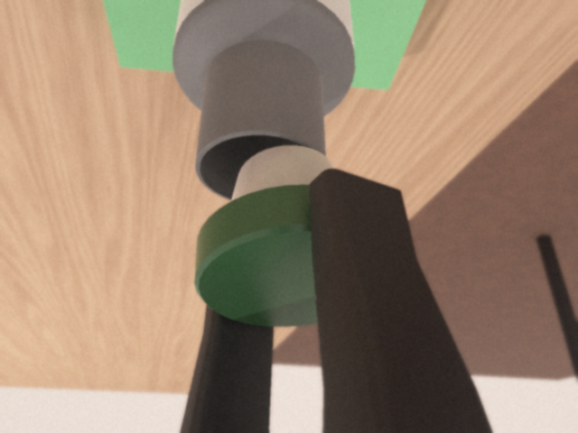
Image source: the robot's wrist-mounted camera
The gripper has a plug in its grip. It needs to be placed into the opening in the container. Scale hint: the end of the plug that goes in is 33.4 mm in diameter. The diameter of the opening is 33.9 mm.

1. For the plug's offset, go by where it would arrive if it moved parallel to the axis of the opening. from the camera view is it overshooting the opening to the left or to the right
to the right

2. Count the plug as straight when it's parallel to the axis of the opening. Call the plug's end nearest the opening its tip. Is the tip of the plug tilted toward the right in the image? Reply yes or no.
no

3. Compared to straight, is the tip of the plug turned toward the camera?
No

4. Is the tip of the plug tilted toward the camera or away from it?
away

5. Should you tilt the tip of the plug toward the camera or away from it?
toward

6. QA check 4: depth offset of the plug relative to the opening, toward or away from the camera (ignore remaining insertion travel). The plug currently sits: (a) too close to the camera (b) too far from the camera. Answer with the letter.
a

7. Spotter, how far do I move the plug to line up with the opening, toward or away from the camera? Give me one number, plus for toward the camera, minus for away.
-1.7 mm
